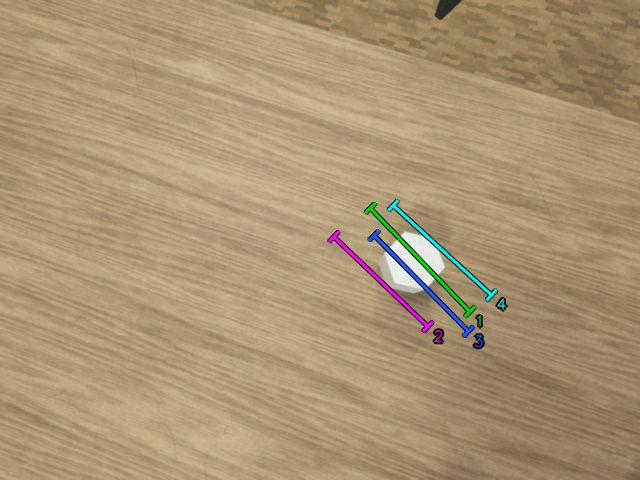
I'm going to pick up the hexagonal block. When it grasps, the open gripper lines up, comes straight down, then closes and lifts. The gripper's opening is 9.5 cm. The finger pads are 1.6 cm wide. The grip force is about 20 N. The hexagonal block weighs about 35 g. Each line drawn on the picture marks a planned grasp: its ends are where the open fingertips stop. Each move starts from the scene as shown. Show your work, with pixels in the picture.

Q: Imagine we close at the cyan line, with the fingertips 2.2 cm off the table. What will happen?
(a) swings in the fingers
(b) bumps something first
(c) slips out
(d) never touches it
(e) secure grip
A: Open fingertips: (393, 205) and (491, 295)
Way in: clear.
The fingers overlap it by 1.1 cm from their tips.
They meet a corner or a slope.
That's too steep for friction to hold.
Answer: c

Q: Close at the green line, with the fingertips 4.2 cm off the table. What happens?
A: Open fingertips: (370, 208) and (469, 311)
Way in: clear.
Between the pads: nothing. They close 0.9 cm short of it.
Answer: The fingers miss it, and close on air.

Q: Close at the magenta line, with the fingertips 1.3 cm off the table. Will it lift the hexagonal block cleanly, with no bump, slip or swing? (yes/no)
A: Open fingertips: (333, 236) and (427, 326)
Way in: clear.
The fingers overlap it by 2.0 cm from their tips.
They only catch its edge, so the first finger pushes it aside.
Answer: no
